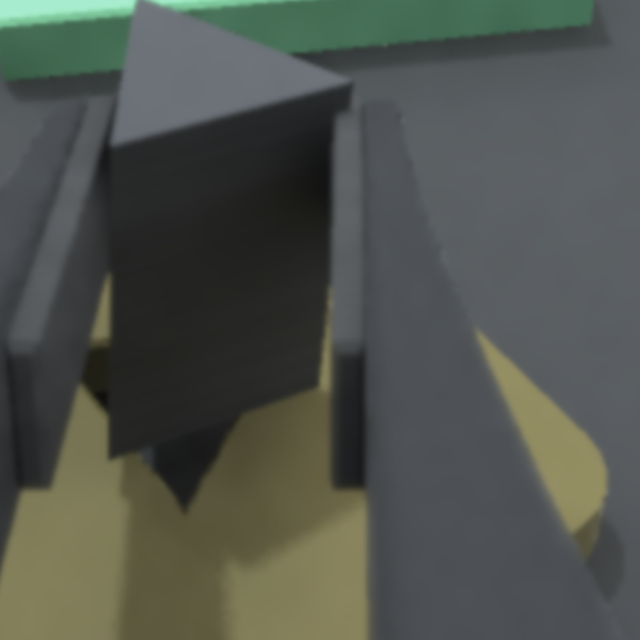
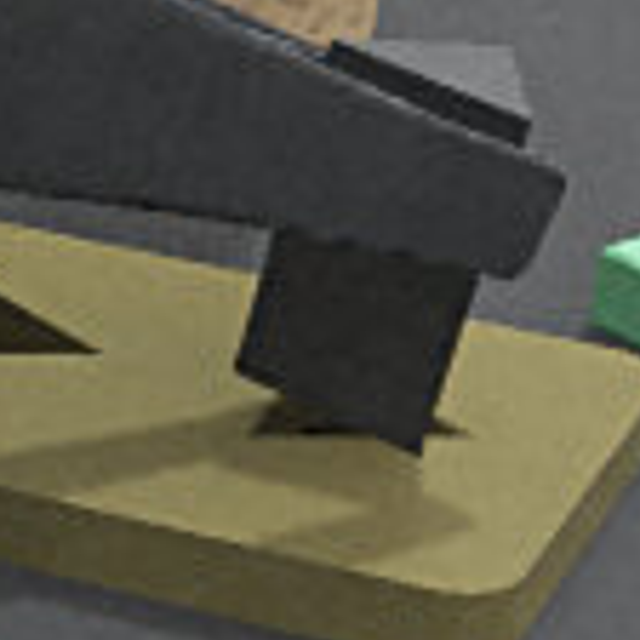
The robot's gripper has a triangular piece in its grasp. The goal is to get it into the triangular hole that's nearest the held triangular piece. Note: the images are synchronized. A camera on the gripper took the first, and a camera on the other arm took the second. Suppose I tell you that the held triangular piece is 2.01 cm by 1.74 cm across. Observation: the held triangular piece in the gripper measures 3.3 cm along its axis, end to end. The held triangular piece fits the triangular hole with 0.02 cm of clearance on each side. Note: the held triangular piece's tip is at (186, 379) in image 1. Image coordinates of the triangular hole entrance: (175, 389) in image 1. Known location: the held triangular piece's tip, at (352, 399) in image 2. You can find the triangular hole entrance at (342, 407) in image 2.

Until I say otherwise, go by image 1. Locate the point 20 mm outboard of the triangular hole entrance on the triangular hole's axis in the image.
(157, 239)
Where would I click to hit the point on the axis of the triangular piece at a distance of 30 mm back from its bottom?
(199, 99)
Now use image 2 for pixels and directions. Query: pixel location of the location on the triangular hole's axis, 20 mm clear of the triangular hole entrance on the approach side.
(365, 204)
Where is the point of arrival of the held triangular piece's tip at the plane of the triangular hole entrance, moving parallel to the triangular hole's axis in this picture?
(350, 411)
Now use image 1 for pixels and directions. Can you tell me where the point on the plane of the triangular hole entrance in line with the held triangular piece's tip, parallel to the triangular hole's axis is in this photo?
(187, 387)
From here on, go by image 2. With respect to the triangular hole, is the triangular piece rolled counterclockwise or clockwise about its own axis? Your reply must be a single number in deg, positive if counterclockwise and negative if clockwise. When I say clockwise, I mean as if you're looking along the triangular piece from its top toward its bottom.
-38
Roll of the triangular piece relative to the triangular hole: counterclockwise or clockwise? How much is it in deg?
Clockwise, 38°
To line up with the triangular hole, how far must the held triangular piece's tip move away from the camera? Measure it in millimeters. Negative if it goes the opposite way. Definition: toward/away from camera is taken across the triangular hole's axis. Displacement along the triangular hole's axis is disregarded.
+1
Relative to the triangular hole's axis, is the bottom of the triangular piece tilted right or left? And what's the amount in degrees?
Left, 10°
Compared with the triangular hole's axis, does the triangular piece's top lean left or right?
Right
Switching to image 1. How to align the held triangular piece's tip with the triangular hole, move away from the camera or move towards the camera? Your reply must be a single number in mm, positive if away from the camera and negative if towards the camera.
0
